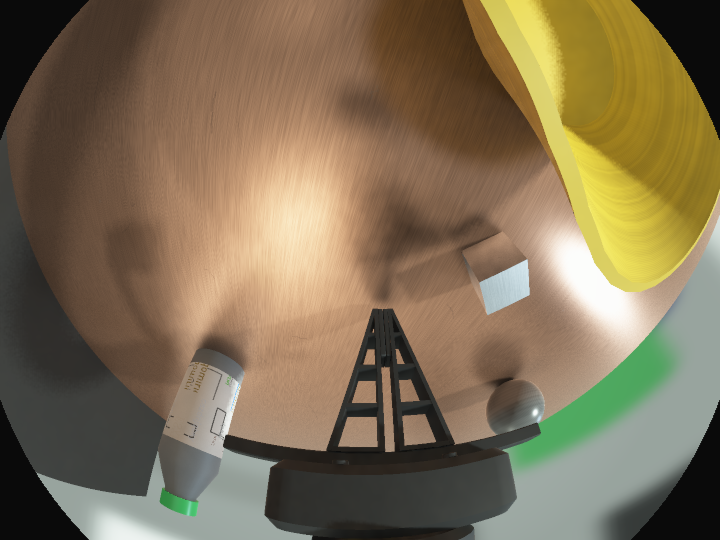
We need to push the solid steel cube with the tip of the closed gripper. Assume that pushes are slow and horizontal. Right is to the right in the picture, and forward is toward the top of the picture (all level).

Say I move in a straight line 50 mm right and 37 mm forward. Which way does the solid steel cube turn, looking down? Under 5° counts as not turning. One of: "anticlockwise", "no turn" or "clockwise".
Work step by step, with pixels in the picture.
The push goes from (381, 315) to (489, 258).
In the picture, it goes mostly right.
The center of mass is at (496, 272). Projected to the push's height, it's at (493, 268).
The push's line passes above the center of mass.
Pushing right, above the center of mass, turns it clockwise.
Answer: clockwise
